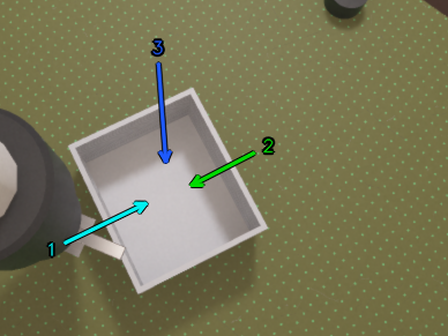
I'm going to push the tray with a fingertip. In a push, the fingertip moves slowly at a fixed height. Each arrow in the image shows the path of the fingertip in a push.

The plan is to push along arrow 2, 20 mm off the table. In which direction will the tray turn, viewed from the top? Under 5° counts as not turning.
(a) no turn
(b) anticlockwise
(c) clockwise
a
